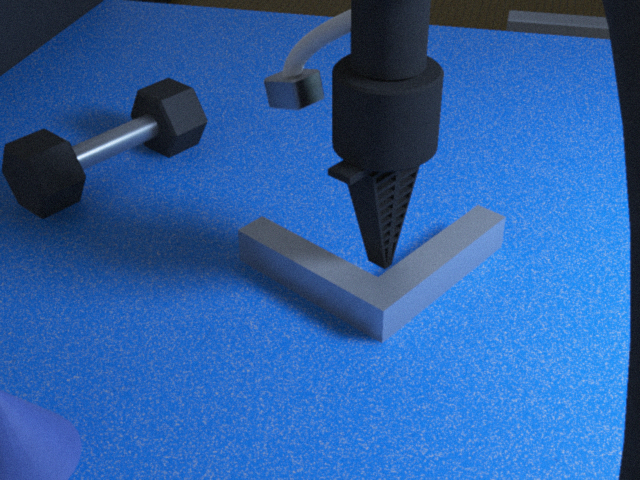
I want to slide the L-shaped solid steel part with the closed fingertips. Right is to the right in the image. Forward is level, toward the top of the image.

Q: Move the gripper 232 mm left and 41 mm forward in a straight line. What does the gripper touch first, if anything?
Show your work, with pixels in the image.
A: Path of the gripper's tip: (379, 262) to (95, 235)
Height above the table: 22 mm to 22 mm
After 33 mm, a finger hits the L-shaped solid steel part at (324, 249).
Answer: The L-shaped solid steel part
